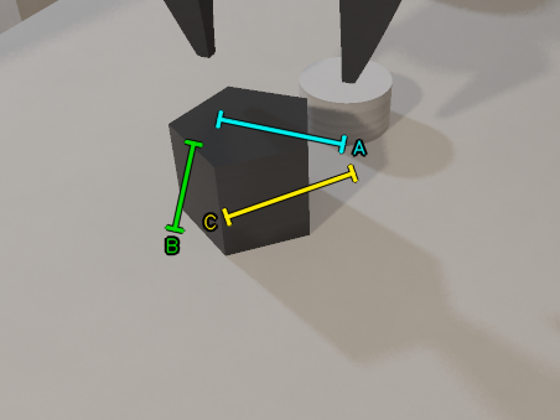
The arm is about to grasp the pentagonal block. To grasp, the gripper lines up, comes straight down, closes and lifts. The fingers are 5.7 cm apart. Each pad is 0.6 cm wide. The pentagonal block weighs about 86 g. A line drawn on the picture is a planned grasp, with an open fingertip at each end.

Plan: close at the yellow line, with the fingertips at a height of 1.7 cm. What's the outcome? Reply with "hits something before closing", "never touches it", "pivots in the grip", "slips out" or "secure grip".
hits something before closing
